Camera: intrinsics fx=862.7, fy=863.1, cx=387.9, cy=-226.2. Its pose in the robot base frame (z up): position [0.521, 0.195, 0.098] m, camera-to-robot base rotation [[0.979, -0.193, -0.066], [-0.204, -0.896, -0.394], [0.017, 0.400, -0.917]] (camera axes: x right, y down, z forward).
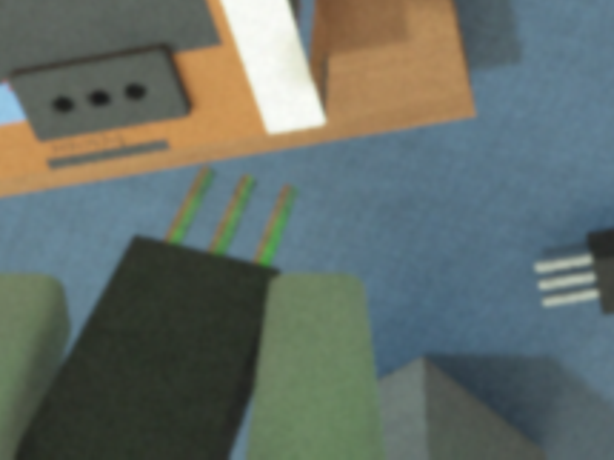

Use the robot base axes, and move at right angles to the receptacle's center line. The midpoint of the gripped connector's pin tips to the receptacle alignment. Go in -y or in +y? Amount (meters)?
0.001 m +y

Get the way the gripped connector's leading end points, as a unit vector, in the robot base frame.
[0.25, -0.01, -0.97]

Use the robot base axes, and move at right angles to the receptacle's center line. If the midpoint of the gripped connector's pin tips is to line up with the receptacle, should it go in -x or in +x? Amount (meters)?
0.023 m -x

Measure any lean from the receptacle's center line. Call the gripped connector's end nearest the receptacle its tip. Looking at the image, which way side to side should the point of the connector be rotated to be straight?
Left

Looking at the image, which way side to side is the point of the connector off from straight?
Right

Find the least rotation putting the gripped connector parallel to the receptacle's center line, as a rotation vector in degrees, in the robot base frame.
[1, 15, 0]

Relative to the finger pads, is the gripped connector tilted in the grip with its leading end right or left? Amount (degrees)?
14 deg right

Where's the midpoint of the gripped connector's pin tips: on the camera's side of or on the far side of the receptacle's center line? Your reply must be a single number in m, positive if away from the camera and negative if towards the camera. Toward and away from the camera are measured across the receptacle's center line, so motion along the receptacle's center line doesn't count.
-0.010

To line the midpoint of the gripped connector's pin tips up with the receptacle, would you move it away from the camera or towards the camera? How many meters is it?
0.010 m away

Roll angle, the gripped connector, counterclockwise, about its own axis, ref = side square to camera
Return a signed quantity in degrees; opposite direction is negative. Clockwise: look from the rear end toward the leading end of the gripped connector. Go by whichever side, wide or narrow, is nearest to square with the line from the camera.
20

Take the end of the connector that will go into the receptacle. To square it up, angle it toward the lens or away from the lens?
Away from the lens

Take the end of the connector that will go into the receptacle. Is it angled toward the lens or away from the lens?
Toward the lens

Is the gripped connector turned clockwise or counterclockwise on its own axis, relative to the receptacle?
Clockwise
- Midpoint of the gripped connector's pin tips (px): (249, 180)
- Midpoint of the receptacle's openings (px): (99, 99)
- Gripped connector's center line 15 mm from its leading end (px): (192, 305)
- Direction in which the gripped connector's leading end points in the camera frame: [0.24, -0.42, 0.88]
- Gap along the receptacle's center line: 0.017 m
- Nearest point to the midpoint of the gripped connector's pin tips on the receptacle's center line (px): (58, 205)
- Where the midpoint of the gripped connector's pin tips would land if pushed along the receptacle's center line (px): (265, 77)
